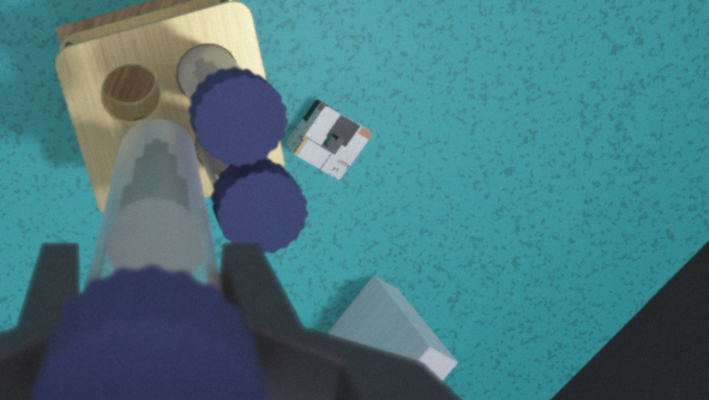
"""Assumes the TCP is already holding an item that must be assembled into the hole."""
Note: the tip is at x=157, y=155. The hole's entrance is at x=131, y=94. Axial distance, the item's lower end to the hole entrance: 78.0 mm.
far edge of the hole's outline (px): x=137, y=121
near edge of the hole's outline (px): x=126, y=66
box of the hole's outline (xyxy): [103, 66, 160, 121]
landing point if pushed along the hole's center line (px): x=143, y=95
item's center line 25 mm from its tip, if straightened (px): x=164, y=185
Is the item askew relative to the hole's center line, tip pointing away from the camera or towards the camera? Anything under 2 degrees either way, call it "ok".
away
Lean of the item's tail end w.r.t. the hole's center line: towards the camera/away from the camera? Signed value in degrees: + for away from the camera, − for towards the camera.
-5
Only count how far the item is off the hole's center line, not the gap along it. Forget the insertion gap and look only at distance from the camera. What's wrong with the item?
Too far from the camera.
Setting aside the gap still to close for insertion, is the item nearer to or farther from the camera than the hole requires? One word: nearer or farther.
farther
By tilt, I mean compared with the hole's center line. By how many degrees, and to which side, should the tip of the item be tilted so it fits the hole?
4° to the left
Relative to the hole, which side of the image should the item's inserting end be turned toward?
Left
